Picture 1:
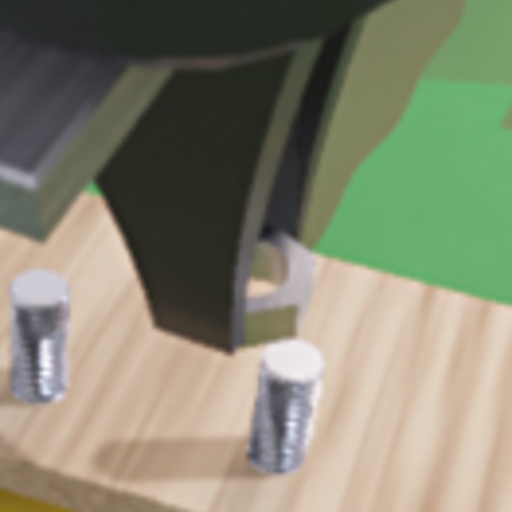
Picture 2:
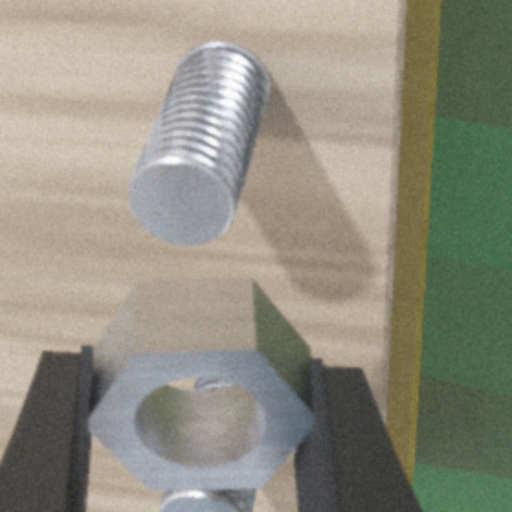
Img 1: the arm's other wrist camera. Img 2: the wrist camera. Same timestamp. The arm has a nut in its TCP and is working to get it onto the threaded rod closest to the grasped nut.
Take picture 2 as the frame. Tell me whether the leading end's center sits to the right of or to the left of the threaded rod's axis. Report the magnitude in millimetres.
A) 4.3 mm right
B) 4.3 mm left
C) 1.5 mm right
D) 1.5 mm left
A

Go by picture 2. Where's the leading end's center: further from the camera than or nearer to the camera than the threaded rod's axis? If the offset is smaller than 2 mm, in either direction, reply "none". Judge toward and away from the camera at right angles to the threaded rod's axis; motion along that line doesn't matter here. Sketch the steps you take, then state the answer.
Picture 2: leading end at (199, 347), threaded rod at (179, 204)
Picture 1: leading end at (253, 306), threaded rod at (293, 358)
Let g be the gap along the axis, d the offset away from picture 2's camera, and s the offset to the right in picture 2
s ≈ 4.3 mm
In picture 2 it looks 8.7 mm out along the axis: 0.61 g + 0.79 d - 0.03 s = 8.7
In picture 1 it looks -5.8 mm across the axis (right is positive): -0.91 d - 0.42 s = -5.8
Solving: g = 8.8 mm, d = 4.4 mm
=> further
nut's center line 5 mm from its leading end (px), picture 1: (253, 278)
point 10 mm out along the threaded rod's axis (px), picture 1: (304, 296)
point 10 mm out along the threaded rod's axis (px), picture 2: (147, 293)
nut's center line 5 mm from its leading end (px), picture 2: (199, 402)
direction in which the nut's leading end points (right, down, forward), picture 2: [0.07, -0.62, 0.78]
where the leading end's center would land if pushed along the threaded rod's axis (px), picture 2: (222, 268)
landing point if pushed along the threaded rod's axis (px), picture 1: (244, 361)
